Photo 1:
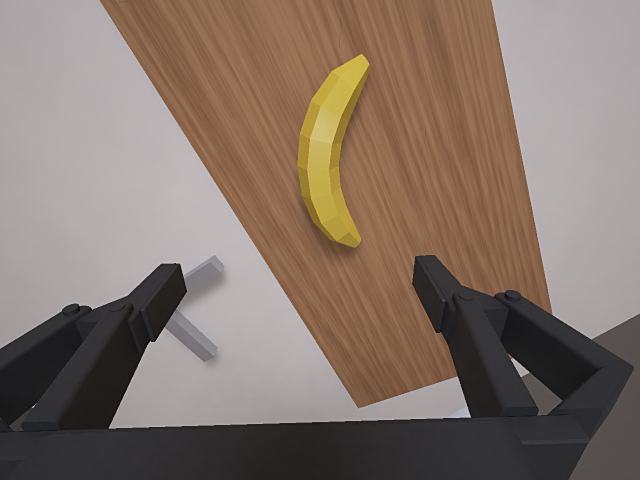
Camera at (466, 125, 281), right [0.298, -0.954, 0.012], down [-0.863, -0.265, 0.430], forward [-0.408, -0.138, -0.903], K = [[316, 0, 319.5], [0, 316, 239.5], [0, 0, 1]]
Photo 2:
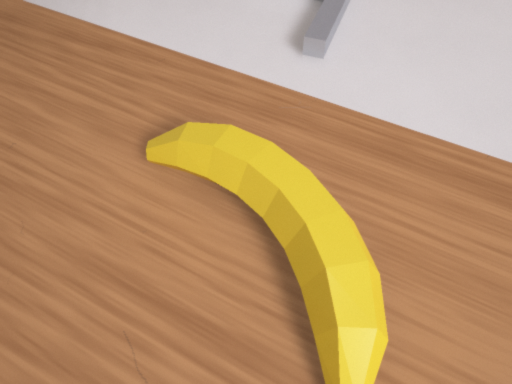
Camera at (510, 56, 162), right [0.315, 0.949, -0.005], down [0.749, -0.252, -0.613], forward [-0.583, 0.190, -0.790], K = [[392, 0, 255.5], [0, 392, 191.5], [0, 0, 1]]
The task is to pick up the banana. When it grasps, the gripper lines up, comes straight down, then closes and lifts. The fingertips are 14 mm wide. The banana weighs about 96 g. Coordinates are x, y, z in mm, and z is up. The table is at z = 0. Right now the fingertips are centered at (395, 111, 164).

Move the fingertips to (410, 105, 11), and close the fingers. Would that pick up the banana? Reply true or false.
true
